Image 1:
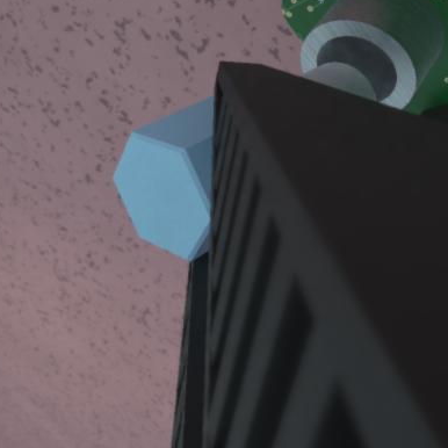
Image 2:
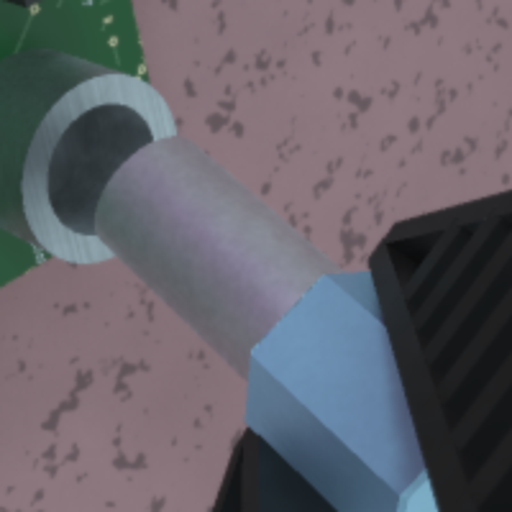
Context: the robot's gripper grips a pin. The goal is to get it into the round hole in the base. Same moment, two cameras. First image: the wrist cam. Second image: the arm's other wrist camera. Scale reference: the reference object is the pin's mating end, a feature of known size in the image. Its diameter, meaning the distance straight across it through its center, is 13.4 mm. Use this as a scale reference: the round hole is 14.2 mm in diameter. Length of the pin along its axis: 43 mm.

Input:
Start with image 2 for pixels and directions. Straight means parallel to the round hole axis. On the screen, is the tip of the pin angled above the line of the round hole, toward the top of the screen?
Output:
Yes
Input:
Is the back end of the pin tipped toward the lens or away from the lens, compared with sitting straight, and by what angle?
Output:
Away from the lens, 11°
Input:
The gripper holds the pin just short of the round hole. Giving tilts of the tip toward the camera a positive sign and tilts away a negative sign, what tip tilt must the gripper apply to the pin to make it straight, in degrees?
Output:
-11°
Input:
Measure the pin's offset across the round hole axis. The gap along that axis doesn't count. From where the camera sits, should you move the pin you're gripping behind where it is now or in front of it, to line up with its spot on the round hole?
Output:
Behind
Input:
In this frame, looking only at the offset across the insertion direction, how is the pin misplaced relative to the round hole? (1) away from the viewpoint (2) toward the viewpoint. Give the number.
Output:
2
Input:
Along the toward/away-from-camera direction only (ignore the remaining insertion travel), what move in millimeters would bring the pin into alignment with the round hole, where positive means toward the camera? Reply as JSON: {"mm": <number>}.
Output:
{"mm": -0.9}
